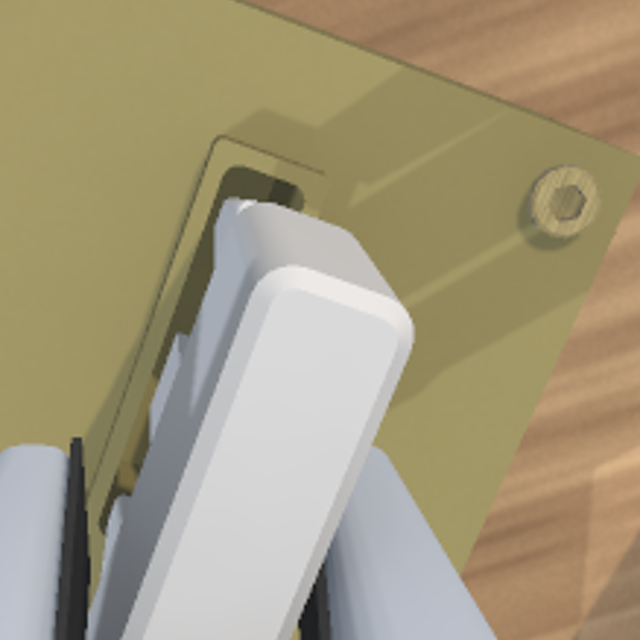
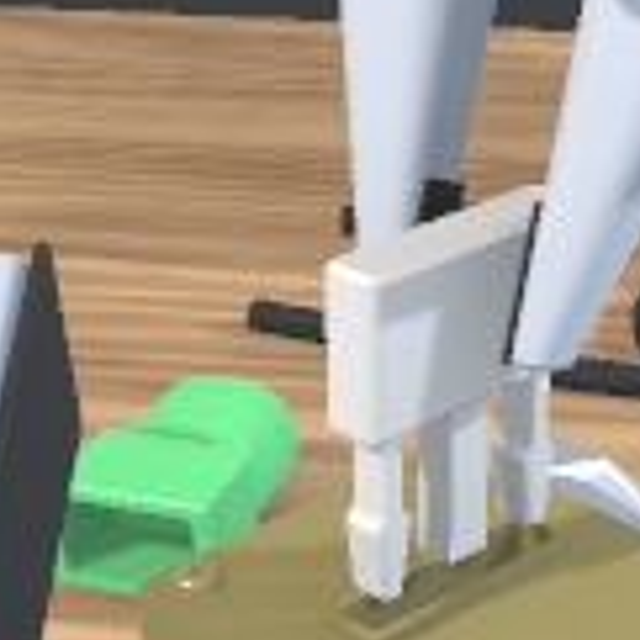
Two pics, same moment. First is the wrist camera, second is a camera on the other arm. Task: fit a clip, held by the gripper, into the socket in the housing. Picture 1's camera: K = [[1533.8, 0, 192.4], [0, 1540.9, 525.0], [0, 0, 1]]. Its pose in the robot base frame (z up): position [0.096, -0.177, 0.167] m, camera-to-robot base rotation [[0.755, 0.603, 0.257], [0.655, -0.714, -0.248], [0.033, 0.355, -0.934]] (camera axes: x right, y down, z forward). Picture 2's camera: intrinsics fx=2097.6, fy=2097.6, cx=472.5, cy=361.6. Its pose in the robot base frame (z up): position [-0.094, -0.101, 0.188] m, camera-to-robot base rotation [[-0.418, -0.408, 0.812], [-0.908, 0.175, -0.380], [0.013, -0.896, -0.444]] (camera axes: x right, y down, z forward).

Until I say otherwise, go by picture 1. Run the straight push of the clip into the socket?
Yes. It's lined up and straight, so push it straight in.
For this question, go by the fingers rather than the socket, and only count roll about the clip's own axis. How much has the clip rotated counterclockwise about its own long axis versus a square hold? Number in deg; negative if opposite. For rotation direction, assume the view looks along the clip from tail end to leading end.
-20
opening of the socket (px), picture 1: [197, 368]
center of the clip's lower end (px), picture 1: [198, 379]
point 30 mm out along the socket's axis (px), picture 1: [213, 484]
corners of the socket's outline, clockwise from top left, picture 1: [228, 160], [309, 190], [169, 557], [94, 533]
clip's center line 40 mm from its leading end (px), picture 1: [220, 560]
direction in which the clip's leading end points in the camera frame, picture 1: [-0.03, -0.36, 0.93]
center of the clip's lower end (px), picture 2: [451, 549]
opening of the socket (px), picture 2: [450, 571]
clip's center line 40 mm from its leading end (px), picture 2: [456, 272]
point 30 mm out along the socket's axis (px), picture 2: [452, 369]
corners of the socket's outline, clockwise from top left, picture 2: [336, 611], [519, 515], [558, 534], [374, 633]
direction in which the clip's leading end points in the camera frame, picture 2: [-0.02, 0.90, 0.44]
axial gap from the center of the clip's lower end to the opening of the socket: 3.4 mm
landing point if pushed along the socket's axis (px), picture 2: [451, 571]
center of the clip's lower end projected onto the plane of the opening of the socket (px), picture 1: [196, 369]
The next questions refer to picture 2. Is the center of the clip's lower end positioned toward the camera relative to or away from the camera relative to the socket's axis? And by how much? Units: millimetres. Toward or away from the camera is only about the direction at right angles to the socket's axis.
0.0 mm
